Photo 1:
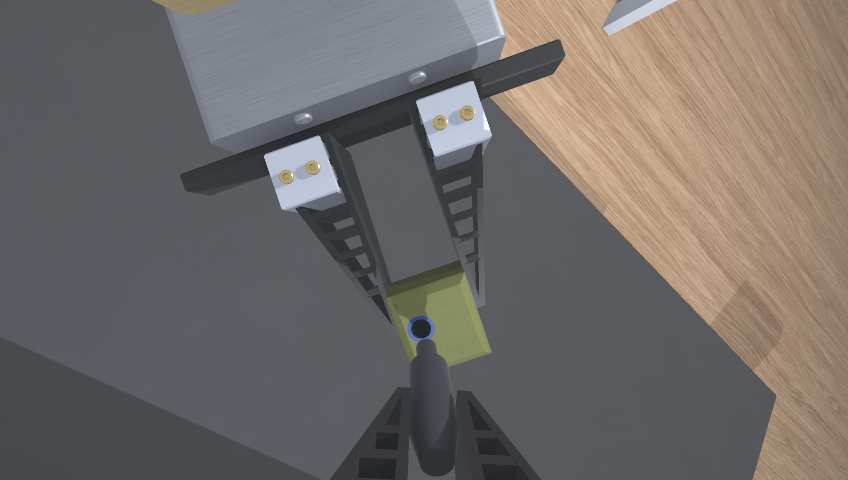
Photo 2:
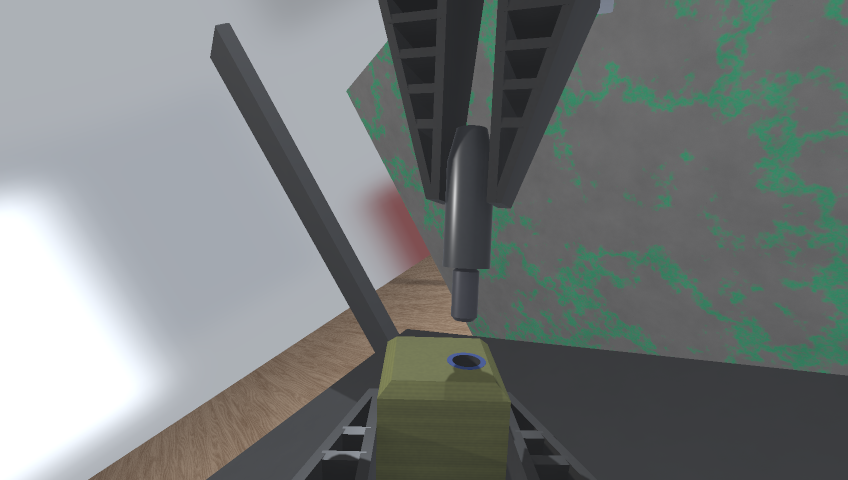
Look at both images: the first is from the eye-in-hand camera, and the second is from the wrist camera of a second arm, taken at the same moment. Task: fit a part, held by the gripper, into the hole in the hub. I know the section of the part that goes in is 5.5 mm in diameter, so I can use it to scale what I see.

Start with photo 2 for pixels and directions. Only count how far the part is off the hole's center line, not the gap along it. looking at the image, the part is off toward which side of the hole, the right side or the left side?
the left side
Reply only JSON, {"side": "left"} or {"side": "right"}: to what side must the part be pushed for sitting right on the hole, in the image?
{"side": "right"}
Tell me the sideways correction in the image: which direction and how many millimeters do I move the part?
Right, 1 mm
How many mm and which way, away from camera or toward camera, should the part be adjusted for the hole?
2 mm toward the camera.
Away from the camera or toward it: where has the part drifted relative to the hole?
Away from it
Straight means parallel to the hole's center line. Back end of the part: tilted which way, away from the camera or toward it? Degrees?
Away from the camera, 9°
